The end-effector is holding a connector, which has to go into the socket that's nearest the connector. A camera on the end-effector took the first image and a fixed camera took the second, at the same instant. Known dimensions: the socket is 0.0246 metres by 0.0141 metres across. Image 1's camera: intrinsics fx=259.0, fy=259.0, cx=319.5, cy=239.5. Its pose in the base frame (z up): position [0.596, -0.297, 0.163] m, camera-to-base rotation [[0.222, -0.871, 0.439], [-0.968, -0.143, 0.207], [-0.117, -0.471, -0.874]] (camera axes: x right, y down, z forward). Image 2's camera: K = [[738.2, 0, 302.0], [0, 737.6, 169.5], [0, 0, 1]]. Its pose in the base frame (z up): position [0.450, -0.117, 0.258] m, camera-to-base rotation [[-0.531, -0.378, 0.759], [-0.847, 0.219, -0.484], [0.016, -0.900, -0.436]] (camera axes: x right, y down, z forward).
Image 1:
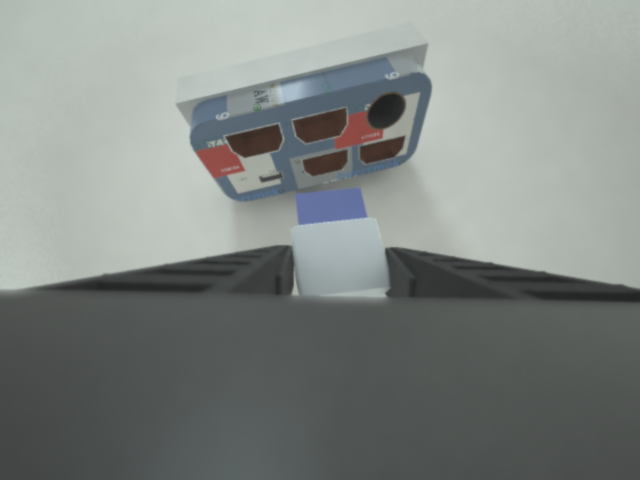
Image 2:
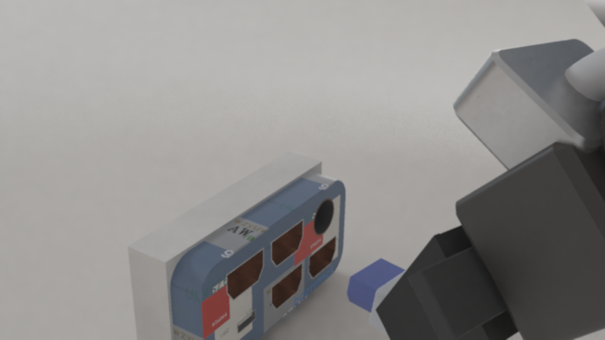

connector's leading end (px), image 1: (327, 200)
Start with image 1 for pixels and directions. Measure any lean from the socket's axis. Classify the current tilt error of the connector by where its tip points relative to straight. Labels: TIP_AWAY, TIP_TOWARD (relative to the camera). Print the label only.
TIP_TOWARD
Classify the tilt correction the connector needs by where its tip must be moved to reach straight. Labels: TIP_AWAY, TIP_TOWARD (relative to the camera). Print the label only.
TIP_AWAY
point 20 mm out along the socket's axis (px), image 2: (324, 258)
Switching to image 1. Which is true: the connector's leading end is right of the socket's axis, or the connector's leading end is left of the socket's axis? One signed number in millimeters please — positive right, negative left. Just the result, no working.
-6.1
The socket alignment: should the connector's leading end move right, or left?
right
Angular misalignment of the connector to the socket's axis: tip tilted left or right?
right
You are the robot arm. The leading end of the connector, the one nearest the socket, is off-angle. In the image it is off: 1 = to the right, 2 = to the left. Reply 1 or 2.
1
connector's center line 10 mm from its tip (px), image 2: (382, 290)
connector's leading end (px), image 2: (362, 280)
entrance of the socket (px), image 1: (321, 127)
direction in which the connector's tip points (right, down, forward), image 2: [-0.79, -0.35, 0.51]
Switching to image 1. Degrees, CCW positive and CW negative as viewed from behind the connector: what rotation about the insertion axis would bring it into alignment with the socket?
7°
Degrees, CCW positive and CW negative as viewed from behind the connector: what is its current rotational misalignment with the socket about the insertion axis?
-7°
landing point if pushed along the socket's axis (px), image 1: (308, 129)
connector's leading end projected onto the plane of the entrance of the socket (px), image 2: (279, 249)
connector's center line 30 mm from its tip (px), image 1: (340, 275)
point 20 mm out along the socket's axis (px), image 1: (330, 157)
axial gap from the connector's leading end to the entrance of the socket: 42.5 mm
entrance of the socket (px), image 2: (287, 244)
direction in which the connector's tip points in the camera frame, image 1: [-0.13, -0.90, 0.41]
